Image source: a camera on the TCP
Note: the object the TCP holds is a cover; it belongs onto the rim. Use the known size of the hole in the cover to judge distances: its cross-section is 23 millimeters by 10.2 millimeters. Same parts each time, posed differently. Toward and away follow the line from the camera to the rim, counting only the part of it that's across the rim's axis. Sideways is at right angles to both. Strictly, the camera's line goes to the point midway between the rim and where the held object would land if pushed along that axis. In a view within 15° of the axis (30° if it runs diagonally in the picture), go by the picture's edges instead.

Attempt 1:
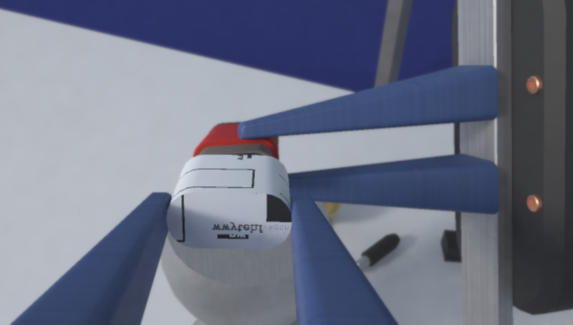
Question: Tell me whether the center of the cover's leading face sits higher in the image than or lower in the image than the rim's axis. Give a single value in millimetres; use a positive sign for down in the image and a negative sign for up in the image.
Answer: -0.6
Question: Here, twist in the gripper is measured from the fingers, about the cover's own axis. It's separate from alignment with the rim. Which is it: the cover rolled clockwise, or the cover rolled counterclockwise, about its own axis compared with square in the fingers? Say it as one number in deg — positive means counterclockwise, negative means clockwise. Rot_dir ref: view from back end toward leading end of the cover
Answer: 0
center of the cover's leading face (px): (234, 179)
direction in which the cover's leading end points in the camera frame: [0.01, -0.31, 0.95]

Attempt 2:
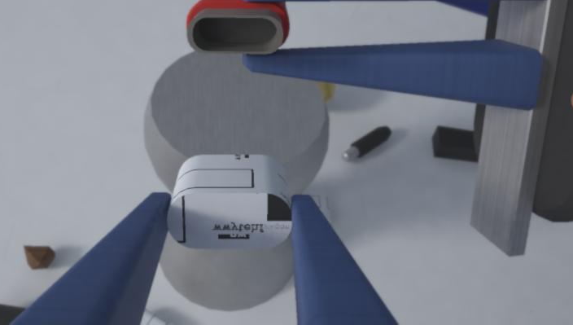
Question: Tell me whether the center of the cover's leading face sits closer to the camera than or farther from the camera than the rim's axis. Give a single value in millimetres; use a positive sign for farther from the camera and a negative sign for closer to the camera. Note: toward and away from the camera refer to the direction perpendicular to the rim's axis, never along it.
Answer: 33.7
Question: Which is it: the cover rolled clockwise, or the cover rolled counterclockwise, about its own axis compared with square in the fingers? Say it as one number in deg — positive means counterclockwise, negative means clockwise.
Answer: 0
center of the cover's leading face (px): (232, 179)
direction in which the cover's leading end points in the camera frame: [-0.02, -0.31, 0.95]

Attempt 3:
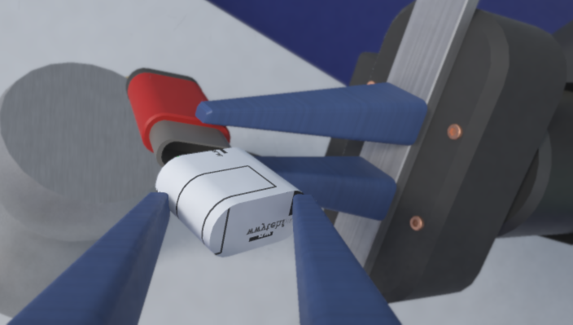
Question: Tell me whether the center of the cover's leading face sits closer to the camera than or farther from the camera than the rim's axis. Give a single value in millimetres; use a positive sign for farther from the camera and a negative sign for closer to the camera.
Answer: -3.5
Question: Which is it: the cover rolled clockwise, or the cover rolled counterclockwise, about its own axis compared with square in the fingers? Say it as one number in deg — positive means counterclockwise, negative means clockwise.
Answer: -12
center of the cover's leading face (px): (203, 174)
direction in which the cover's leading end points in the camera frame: [-0.61, -0.40, 0.69]

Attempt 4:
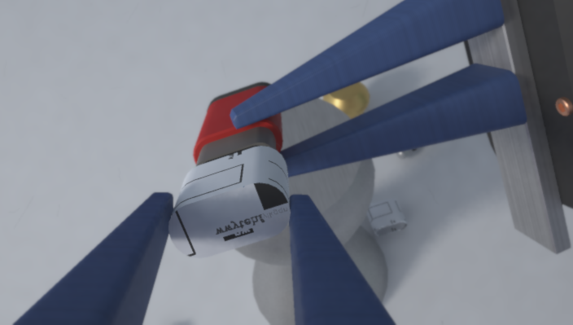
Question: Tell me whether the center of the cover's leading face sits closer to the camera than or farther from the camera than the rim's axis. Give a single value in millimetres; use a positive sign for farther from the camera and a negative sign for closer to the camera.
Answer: -0.2
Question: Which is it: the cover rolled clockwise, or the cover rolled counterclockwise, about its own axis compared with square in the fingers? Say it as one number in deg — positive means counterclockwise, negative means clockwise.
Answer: 20
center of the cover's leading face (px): (235, 179)
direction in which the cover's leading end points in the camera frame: [0.02, -0.31, 0.95]

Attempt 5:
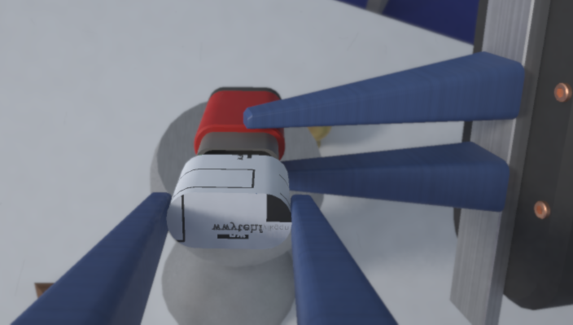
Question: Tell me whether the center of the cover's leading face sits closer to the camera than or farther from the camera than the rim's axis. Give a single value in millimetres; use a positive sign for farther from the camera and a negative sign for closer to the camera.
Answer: 0.0
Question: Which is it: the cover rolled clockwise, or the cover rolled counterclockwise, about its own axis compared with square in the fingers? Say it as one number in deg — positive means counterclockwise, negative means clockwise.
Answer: 0
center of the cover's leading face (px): (234, 179)
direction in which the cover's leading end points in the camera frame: [0.01, -0.31, 0.95]

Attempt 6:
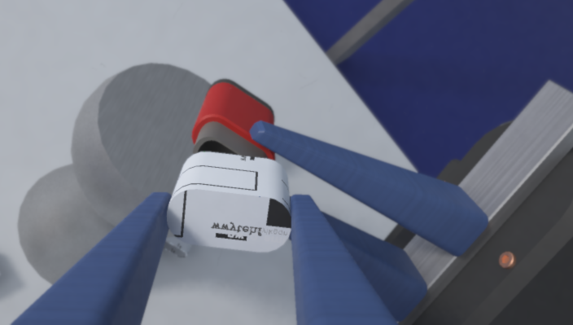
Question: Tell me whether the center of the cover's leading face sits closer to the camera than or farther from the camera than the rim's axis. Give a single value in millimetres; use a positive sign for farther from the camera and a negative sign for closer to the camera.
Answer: -1.6
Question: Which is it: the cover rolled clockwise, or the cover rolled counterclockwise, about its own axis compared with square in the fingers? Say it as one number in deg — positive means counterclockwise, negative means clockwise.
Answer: -6
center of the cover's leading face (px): (234, 179)
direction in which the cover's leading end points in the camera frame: [0.01, -0.31, 0.95]

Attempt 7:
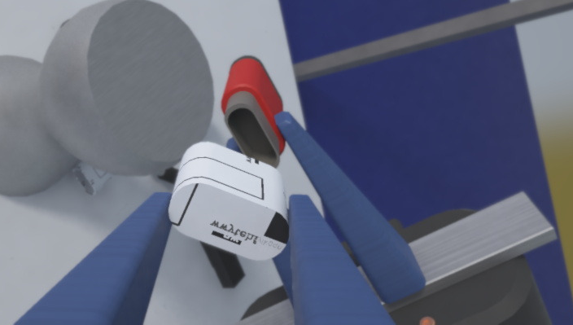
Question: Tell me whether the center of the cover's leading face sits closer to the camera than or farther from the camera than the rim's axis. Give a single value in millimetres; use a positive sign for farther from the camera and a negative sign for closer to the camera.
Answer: 3.1
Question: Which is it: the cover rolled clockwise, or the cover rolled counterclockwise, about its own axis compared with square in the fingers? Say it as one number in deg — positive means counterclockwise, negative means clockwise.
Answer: -23
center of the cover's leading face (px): (232, 176)
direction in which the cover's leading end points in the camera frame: [-0.01, -0.36, 0.93]

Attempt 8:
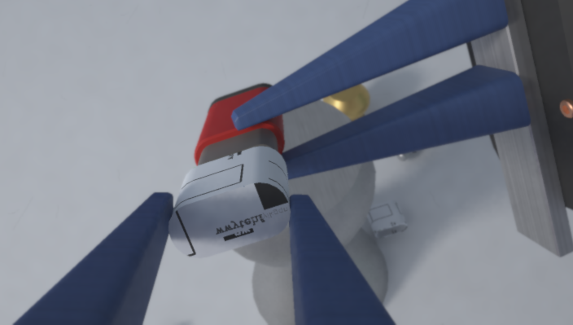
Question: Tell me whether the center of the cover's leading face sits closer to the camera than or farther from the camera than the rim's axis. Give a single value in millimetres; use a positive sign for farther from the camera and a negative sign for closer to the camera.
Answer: 0.0
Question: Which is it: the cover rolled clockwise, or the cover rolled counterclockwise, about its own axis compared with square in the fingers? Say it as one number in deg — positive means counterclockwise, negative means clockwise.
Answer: 20
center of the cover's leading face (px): (235, 179)
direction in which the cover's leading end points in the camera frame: [0.02, -0.31, 0.95]
